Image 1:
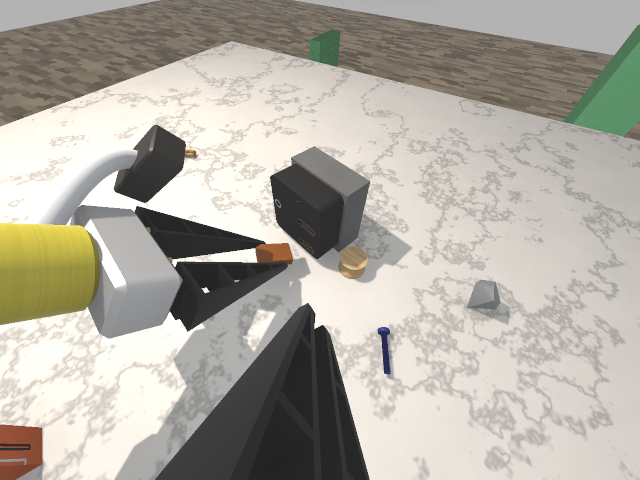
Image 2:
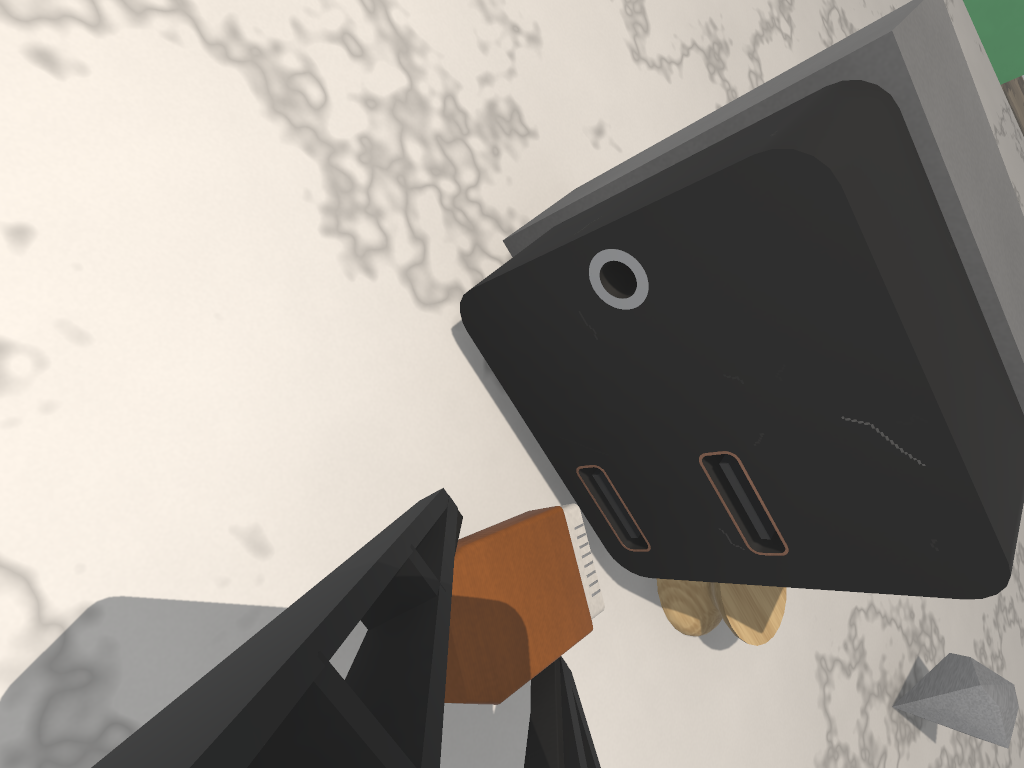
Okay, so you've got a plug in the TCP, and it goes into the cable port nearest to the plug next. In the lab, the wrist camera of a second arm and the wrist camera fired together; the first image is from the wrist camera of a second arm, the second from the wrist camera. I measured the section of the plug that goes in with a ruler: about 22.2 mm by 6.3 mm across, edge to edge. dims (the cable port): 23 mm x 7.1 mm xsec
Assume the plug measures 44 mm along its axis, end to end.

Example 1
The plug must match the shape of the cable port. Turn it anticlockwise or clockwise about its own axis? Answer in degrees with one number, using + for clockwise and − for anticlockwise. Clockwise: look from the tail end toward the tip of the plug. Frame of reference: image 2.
0
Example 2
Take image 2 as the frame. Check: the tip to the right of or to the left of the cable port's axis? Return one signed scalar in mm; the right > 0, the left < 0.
0
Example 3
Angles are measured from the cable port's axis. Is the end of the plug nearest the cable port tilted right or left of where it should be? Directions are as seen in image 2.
right
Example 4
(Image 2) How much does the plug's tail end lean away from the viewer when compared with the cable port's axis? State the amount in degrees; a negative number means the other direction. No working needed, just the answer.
-28
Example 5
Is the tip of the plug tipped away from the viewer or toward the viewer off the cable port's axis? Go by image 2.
Away
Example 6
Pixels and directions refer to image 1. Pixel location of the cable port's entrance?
[306, 245]
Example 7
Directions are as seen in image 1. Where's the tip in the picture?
[297, 253]
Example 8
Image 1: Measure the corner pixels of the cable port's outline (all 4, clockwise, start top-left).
[299, 237], [313, 250], [313, 253], [300, 241]
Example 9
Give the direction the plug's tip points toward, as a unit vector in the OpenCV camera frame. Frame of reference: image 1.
[0.92, -0.04, 0.39]
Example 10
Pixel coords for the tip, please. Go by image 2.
[579, 557]
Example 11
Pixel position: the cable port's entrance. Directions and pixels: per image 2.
[613, 509]
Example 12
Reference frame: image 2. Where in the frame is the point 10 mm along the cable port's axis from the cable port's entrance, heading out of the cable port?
[590, 541]
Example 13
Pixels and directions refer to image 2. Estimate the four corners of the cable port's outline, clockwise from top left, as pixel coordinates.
[575, 468], [599, 466], [651, 549], [626, 549]
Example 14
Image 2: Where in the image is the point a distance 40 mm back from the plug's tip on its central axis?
[452, 631]
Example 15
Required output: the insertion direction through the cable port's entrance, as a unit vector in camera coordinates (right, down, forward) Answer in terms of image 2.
[0.58, -0.55, 0.60]
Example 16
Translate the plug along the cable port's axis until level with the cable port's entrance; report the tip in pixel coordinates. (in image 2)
[614, 510]
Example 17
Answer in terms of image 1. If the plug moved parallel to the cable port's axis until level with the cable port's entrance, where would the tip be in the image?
[306, 245]
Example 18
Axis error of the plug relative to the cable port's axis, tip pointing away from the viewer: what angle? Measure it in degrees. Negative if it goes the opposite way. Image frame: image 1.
0
